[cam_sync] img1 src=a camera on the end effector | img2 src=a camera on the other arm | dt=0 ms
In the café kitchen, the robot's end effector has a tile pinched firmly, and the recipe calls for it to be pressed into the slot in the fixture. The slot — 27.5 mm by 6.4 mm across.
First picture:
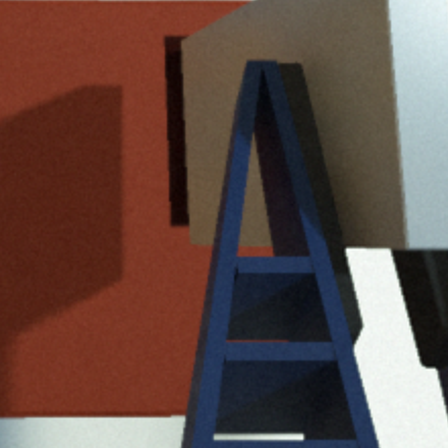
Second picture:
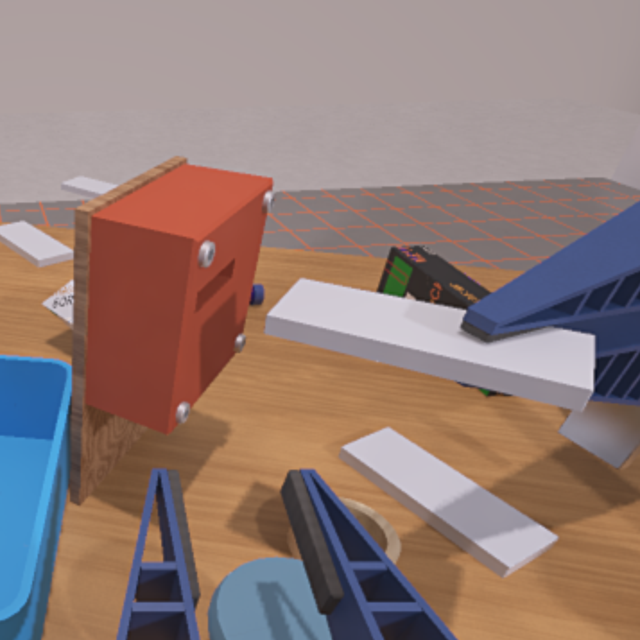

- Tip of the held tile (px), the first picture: (205, 141)
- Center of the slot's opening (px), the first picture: (189, 130)
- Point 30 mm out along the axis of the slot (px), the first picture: (240, 119)
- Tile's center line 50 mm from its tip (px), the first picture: (351, 103)
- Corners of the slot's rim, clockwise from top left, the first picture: (164, 35), (207, 35), (214, 227), (170, 227)
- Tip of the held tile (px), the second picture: (282, 304)
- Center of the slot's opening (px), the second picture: (215, 284)
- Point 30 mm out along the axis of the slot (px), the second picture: (327, 313)
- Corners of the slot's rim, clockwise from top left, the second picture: (197, 292), (235, 257), (231, 277), (194, 314)
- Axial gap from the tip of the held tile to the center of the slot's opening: 18.3 mm
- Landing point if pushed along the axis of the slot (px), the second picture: (217, 288)
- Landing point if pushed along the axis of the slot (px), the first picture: (176, 145)
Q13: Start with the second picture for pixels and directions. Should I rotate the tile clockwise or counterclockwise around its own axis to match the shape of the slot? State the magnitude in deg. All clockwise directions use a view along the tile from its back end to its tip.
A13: 0°
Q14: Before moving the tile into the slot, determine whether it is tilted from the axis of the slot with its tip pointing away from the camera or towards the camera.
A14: Away
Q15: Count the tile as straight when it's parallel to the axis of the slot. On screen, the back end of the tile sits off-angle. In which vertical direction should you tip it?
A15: Down
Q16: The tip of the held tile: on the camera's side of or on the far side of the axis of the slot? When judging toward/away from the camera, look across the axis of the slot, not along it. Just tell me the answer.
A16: Far side
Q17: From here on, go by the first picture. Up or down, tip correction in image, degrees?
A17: Up 2°
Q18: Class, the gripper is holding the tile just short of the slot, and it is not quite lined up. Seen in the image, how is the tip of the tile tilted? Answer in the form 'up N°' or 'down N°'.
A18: down 2°
